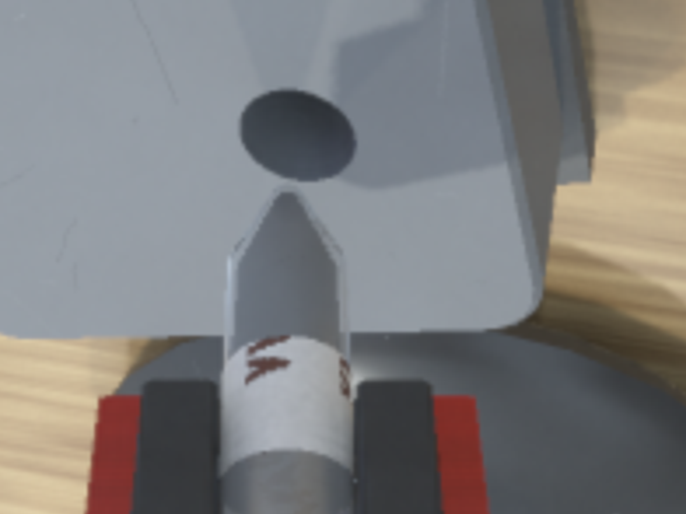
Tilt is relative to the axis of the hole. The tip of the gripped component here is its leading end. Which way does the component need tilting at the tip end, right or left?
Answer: Right
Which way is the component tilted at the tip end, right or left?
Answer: Left
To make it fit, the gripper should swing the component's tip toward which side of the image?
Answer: Right
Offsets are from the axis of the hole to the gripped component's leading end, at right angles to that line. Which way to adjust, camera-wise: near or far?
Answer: Near.
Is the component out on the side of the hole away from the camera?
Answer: Yes
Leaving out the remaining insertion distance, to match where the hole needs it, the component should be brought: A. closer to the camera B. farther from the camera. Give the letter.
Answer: A
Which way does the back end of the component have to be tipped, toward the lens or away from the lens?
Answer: Away from the lens
